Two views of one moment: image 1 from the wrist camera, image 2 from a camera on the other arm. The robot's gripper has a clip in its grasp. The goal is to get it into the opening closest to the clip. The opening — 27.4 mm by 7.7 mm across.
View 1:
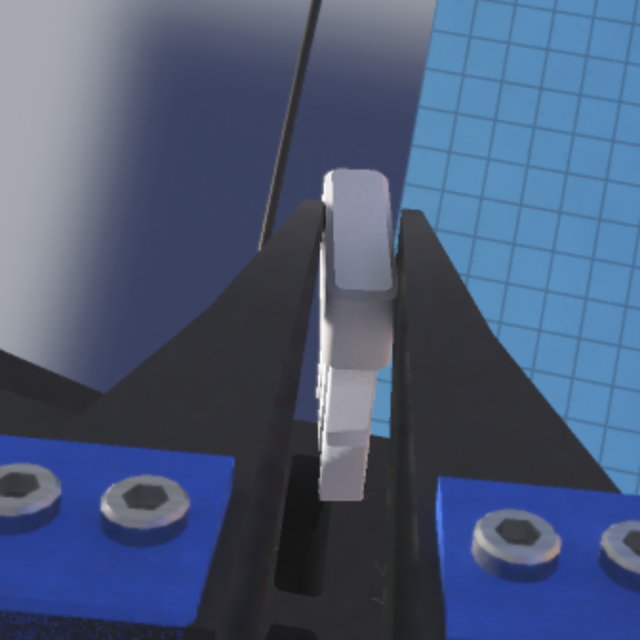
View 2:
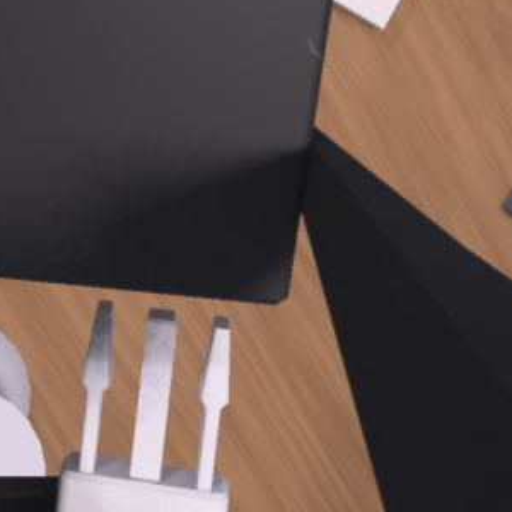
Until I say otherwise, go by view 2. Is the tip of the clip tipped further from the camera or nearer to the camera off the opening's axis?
Further
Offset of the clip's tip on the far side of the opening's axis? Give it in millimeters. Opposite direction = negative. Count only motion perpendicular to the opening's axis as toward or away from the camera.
2.6
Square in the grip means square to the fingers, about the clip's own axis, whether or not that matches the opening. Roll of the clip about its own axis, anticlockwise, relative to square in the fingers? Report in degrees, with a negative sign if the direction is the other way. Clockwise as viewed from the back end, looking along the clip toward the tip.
5.7
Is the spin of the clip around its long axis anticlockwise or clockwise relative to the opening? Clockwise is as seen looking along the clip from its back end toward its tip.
Anticlockwise
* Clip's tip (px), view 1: [338, 441]
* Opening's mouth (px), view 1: [306, 521]
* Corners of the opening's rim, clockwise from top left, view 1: [292, 452], [335, 461], [322, 598], [272, 589]
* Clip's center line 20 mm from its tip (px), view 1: [347, 348]
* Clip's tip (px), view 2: [163, 314]
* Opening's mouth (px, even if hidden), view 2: [140, 248]
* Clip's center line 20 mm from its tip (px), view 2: [150, 422]
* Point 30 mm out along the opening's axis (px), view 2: [122, 402]
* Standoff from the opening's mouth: 13.1 mm
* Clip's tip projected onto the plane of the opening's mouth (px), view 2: [171, 246]
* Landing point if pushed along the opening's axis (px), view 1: [321, 496]
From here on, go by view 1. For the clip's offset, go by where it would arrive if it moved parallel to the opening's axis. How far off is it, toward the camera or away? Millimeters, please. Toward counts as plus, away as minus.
-5.8 mm
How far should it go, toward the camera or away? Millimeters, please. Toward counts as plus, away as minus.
+5.8 mm
